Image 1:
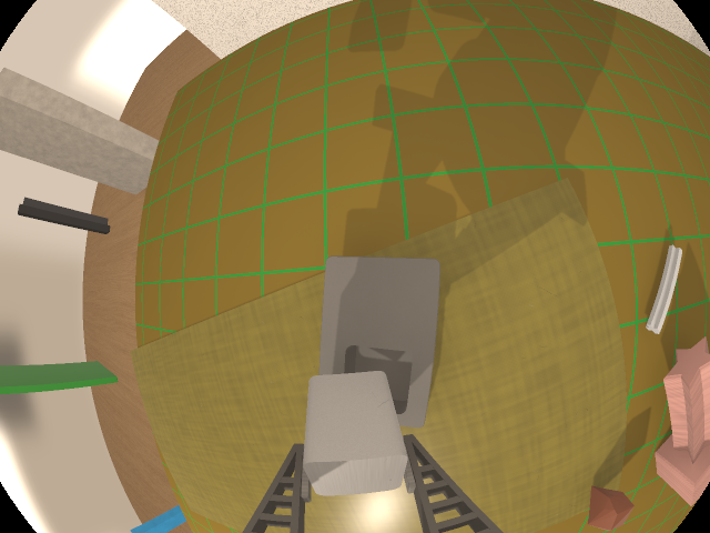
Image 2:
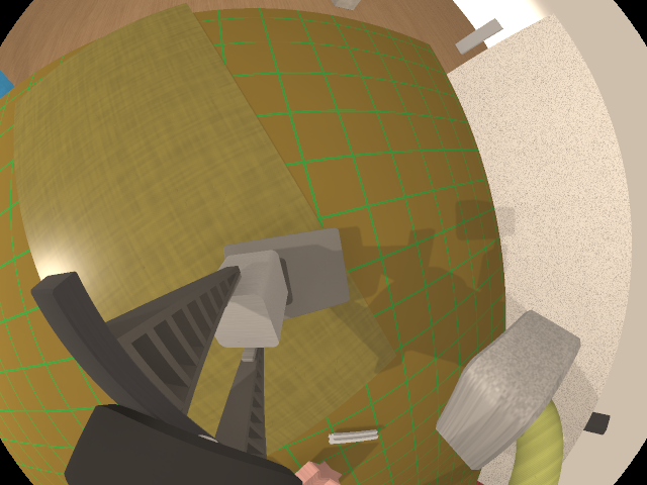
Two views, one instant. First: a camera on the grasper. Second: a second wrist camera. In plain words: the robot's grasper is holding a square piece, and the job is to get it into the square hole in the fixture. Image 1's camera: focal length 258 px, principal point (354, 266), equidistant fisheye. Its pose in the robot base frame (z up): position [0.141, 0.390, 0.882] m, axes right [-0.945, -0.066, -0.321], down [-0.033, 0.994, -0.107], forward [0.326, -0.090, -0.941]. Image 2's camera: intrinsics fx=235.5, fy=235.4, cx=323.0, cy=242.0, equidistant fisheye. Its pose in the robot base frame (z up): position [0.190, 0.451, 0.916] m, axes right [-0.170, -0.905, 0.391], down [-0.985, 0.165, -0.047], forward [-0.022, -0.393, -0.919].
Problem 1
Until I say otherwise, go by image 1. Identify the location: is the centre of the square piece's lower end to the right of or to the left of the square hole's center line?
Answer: Left

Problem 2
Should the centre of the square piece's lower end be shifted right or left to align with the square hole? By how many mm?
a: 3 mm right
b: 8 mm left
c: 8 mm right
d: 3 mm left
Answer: c

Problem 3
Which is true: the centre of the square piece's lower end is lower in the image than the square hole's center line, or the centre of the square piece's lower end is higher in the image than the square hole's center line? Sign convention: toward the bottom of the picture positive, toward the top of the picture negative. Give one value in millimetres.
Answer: 5

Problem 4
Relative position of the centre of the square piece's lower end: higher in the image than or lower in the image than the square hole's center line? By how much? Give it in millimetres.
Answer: 5 mm lower

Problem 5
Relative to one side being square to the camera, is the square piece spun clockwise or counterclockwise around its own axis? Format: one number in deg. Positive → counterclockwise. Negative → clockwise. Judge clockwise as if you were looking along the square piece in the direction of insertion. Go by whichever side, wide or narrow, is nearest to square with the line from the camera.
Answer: 0.0

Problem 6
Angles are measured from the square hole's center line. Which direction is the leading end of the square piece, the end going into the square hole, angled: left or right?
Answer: left

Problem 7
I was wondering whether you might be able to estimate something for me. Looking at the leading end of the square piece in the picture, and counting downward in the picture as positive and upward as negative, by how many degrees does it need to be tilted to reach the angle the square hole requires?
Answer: +26.0°

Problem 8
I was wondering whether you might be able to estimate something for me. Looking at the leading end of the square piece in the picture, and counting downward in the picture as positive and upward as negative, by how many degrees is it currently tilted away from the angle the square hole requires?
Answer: -26.0°

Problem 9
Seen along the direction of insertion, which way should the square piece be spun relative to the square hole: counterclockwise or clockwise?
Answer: It should be spun clockwise.

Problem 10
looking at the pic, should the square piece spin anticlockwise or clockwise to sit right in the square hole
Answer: clockwise

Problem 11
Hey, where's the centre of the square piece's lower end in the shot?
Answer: (349, 398)

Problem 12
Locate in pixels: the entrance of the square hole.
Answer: (375, 380)

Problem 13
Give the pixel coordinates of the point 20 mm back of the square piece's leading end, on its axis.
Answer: (352, 436)

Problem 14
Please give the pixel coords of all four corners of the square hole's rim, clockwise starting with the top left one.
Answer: (345, 344), (413, 351), (405, 415), (342, 404)

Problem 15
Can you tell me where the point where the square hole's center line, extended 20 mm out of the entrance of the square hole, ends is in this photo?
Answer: (363, 396)

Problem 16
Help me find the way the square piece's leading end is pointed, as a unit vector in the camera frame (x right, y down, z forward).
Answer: [-0.08, -0.34, 0.94]

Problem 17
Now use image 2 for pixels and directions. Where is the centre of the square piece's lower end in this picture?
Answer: (257, 277)

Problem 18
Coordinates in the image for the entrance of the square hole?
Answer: (265, 285)

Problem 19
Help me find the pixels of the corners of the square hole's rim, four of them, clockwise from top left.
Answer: (236, 265), (284, 256), (294, 303), (247, 314)

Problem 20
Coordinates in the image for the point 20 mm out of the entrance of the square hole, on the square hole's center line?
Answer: (271, 290)

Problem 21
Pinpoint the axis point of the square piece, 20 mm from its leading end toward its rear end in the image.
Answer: (248, 298)

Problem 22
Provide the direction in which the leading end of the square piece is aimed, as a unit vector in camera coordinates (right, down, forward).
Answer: [-0.01, -0.42, 0.91]

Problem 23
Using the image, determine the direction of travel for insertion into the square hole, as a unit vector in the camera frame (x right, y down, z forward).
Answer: [-0.39, 0.05, 0.92]

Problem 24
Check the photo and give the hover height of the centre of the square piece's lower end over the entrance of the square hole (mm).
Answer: 13

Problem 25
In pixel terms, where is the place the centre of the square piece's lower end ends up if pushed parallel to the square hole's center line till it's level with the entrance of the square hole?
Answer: (254, 275)

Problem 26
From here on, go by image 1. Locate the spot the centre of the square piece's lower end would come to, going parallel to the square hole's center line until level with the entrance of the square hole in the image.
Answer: (358, 389)

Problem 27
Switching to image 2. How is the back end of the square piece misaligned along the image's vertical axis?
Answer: Tilted down

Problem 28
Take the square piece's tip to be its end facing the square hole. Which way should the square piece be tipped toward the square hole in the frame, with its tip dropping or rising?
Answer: dropping
